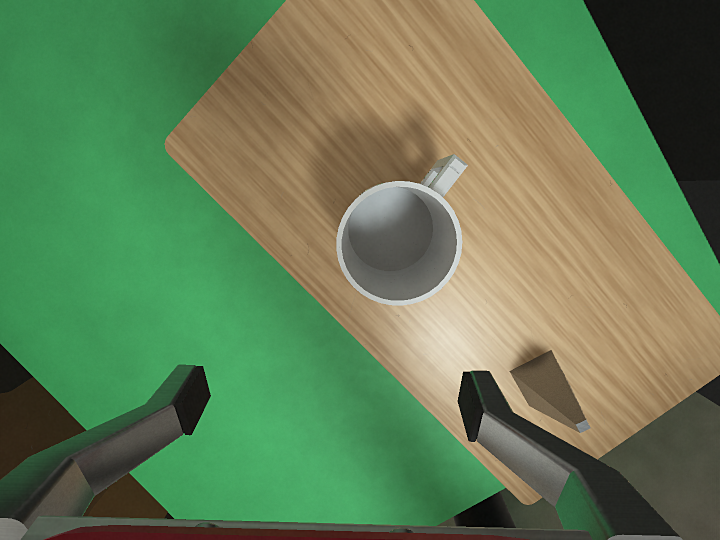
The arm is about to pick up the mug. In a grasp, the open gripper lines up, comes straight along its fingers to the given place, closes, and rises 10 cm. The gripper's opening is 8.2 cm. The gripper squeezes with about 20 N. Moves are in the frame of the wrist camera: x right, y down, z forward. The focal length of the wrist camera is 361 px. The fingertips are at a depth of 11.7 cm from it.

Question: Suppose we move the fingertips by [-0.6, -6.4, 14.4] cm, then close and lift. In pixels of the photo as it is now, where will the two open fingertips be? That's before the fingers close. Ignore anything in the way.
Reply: [283, 231] and [396, 233]

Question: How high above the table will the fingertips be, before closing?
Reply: 7.0 cm

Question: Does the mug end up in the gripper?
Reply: Yes

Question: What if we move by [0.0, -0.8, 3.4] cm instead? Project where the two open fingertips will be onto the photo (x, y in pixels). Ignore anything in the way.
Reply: [241, 338] and [437, 341]
